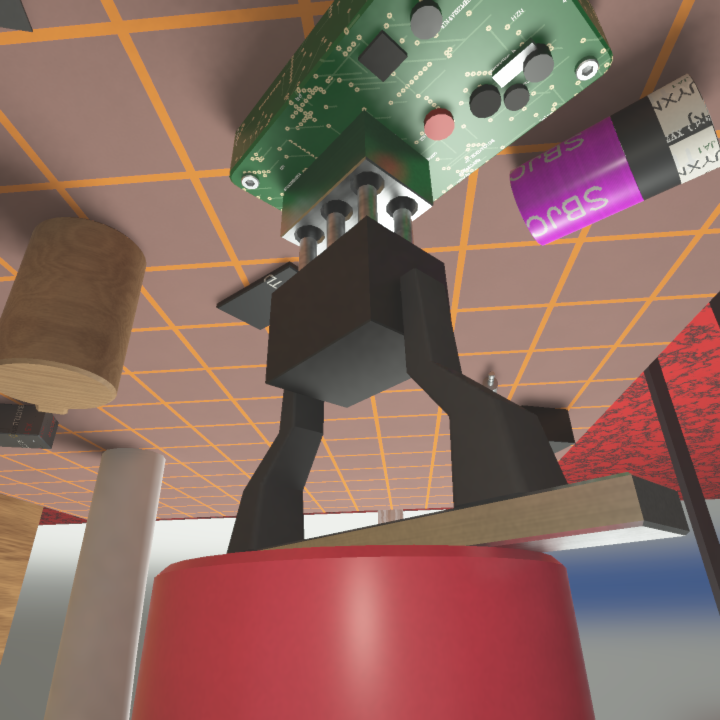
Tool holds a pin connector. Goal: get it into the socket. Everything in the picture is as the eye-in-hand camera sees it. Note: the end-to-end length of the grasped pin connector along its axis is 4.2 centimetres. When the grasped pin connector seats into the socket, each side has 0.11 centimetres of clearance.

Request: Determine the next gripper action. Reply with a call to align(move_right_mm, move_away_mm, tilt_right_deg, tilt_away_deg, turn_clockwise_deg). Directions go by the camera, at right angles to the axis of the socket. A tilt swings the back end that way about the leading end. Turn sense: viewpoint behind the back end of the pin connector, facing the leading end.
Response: align(0.2, 0.1, 0, 0, 0)

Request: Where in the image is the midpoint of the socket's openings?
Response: (354, 222)

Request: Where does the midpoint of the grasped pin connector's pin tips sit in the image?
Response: (353, 229)

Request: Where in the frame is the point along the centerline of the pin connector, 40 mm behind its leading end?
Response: (356, 364)

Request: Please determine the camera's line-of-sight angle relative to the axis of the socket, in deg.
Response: 47 degrees

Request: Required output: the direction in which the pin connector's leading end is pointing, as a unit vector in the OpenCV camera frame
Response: [-0.03, -0.89, 0.46]

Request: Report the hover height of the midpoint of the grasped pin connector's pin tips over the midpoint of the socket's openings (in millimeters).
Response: 3 mm

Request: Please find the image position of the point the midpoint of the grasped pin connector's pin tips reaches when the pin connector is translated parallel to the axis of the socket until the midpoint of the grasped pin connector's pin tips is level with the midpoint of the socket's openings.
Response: (353, 222)
